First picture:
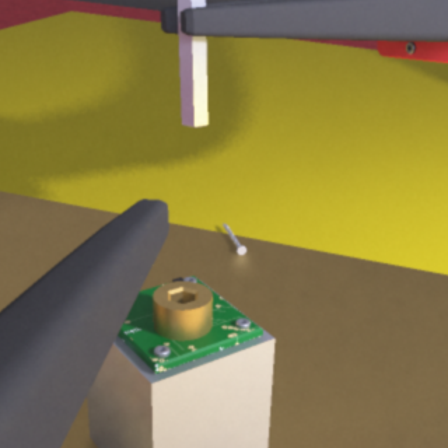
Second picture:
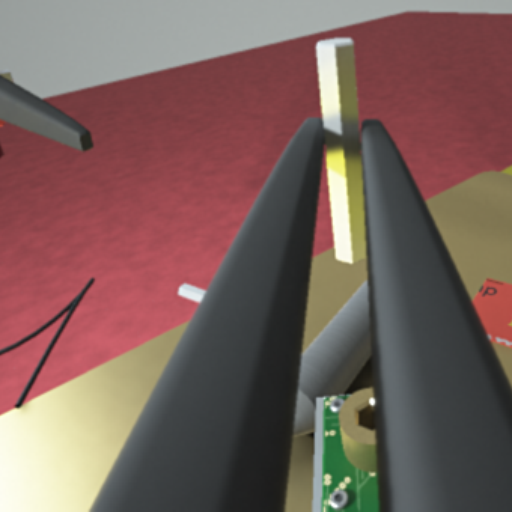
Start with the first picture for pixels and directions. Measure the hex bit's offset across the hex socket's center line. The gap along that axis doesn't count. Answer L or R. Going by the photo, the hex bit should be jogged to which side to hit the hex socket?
L
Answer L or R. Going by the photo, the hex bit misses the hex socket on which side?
R
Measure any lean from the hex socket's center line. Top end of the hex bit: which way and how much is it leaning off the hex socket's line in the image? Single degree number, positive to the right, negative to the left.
-2°
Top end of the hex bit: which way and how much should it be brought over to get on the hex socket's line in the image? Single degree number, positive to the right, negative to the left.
2°
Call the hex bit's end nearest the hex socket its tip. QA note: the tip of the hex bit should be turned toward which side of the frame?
Left
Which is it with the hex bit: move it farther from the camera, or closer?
Move it closer to the camera, 3 mm.
